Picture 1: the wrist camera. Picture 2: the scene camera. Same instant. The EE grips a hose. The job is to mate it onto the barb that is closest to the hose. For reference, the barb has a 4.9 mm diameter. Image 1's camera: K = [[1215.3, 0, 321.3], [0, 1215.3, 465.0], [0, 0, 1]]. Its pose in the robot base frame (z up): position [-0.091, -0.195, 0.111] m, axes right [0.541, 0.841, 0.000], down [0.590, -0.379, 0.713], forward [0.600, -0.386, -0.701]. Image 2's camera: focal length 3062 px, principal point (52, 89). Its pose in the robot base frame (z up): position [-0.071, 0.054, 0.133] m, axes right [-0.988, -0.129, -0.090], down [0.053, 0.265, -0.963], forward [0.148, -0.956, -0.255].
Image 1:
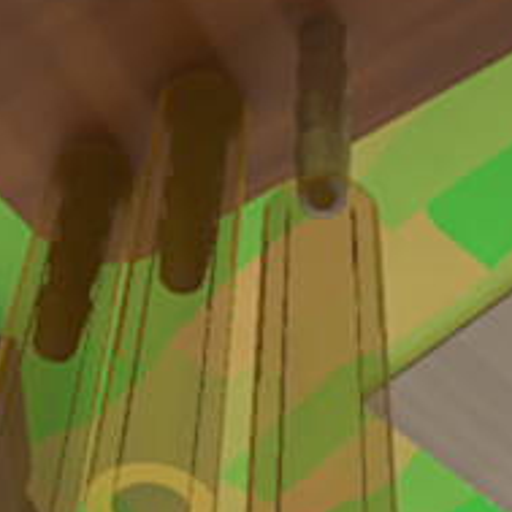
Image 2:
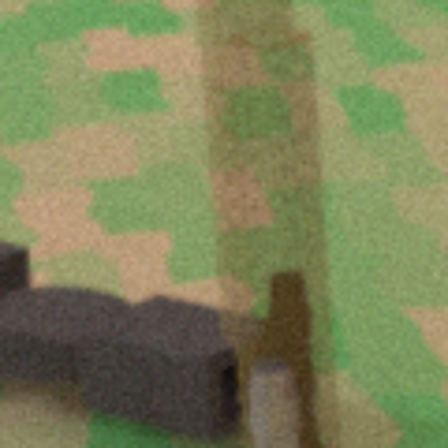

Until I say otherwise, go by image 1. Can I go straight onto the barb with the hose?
Yes. It's lined up and straight, so guide it straight on.
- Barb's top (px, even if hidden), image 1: (322, 198)
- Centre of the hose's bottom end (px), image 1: (321, 220)
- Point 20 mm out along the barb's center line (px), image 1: (322, 369)
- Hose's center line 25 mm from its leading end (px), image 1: (321, 454)
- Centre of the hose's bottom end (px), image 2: (269, 337)
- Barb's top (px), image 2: (270, 367)
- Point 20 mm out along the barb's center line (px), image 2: (255, 168)
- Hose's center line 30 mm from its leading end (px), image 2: (246, 34)
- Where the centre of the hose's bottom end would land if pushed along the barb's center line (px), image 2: (272, 367)
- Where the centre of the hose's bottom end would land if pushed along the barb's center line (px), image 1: (321, 197)
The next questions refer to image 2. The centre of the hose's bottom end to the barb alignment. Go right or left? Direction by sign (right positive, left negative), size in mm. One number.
-0.1
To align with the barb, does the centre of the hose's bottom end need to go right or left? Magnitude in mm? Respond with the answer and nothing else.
Left, 0.1 mm
